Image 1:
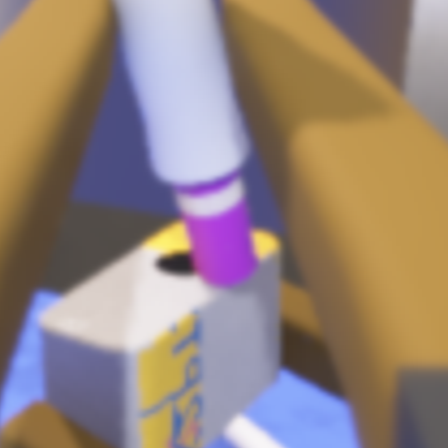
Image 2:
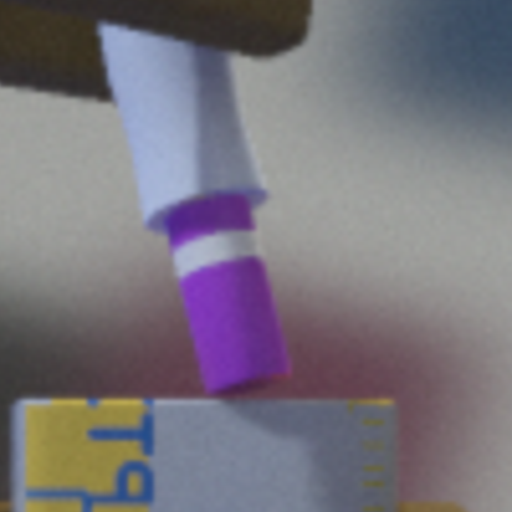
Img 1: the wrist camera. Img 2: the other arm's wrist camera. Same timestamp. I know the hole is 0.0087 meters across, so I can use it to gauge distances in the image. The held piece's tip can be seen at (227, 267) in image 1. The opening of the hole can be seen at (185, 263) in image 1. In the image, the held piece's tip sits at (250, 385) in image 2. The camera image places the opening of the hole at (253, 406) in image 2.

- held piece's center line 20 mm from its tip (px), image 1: (196, 139)
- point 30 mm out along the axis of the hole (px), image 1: (177, 51)
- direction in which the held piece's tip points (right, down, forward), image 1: [0.23, 0.89, 0.40]
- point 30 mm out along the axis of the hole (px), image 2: (253, 108)
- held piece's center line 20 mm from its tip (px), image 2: (200, 186)
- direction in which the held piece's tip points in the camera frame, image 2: [0.24, 0.97, -0.04]
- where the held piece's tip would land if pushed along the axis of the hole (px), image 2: (250, 399)
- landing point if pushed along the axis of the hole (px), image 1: (228, 276)
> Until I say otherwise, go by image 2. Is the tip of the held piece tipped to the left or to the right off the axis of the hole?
right
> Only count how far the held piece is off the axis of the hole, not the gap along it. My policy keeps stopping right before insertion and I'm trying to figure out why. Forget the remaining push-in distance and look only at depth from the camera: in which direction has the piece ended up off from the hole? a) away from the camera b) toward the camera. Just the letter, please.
b
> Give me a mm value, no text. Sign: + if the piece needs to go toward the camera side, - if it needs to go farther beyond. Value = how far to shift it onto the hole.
-7.2
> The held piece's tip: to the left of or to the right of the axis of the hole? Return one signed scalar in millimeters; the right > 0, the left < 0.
-0.3
